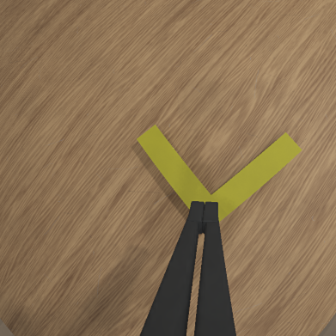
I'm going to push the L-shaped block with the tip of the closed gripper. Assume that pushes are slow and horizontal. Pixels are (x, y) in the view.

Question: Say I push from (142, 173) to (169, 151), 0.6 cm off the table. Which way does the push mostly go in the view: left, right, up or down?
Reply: right

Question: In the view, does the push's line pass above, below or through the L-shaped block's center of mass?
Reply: Above it

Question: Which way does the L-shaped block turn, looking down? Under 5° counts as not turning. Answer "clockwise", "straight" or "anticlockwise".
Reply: clockwise
